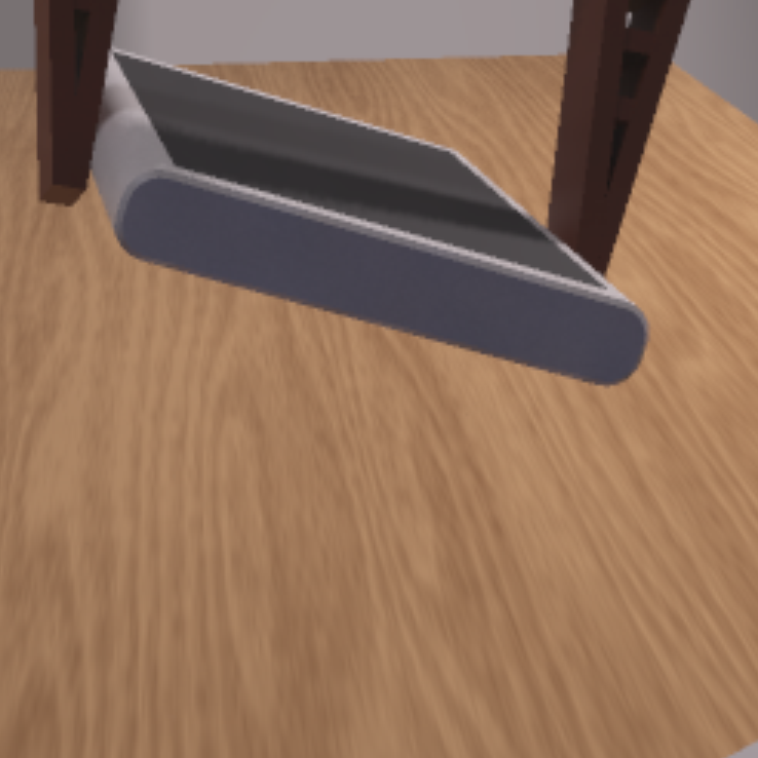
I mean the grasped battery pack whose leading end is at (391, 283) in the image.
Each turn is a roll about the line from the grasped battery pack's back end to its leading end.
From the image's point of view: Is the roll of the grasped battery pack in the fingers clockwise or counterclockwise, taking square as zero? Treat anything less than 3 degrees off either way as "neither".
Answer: Clockwise

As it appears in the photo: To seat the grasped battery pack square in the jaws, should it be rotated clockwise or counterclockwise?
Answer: Counterclockwise

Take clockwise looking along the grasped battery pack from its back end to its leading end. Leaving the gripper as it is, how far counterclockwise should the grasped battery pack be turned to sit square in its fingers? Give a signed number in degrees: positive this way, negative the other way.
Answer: -5

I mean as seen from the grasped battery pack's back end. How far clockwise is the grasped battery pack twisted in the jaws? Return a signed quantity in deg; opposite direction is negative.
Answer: -5
